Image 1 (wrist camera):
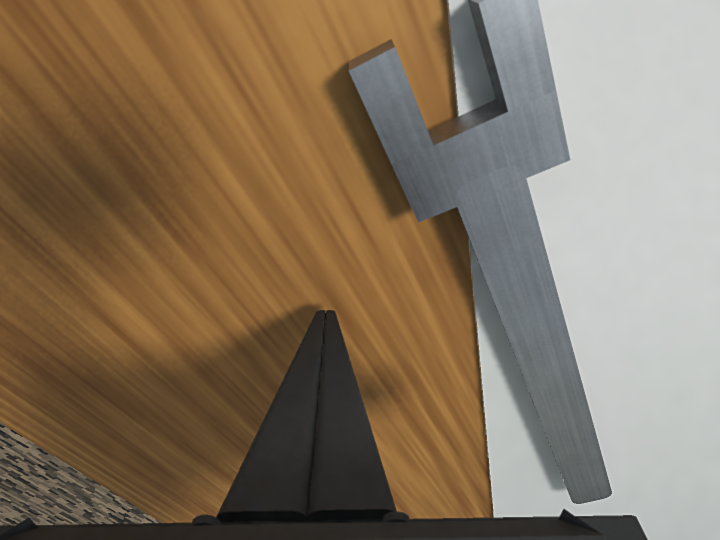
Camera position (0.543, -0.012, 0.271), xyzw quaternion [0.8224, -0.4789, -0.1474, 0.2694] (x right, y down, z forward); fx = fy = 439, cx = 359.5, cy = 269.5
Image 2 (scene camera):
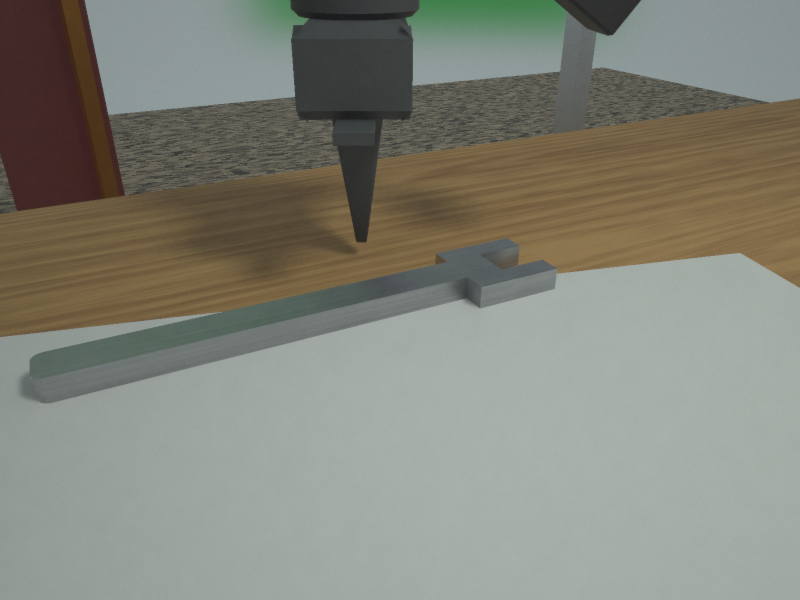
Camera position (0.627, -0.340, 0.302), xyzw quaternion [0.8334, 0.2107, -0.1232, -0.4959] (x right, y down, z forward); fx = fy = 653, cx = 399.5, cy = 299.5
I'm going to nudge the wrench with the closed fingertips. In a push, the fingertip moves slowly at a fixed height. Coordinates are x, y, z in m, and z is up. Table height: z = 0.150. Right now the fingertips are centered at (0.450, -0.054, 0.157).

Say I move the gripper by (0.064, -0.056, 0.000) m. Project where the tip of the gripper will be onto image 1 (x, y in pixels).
(579, 245)

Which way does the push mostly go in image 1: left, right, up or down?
right

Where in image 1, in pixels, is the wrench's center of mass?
(533, 325)

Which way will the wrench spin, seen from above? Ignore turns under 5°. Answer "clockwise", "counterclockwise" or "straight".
clockwise

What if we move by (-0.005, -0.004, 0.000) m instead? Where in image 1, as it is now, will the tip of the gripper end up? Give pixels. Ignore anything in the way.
(328, 328)

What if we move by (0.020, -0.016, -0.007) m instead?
(394, 280)
